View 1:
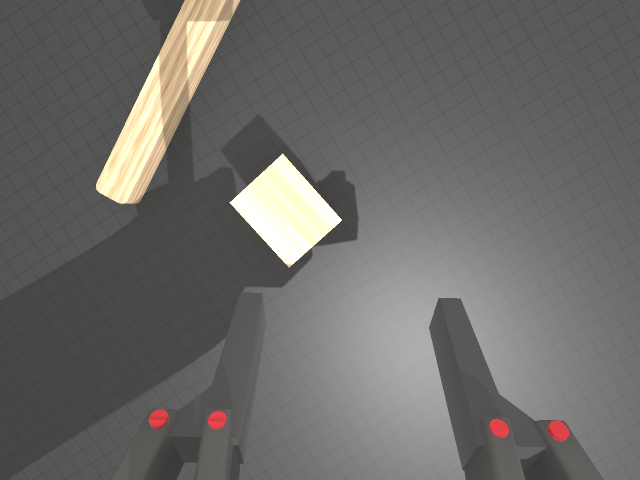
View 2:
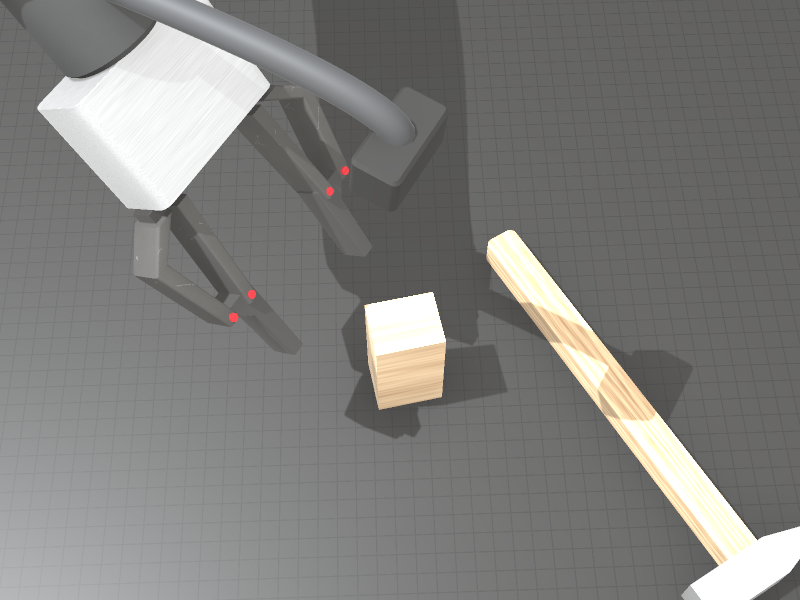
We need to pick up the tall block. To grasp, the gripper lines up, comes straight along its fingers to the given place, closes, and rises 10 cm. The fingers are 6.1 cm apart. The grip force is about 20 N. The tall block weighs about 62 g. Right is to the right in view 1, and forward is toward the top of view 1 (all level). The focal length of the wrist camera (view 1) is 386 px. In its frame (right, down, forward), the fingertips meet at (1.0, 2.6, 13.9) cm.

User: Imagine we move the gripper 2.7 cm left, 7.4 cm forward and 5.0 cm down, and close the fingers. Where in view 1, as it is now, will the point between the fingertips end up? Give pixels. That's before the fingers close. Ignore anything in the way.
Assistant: (286, 126)

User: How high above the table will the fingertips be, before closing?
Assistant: 6.9 cm

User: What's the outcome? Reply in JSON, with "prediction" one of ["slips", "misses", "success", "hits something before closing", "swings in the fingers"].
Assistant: {"prediction": "slips"}
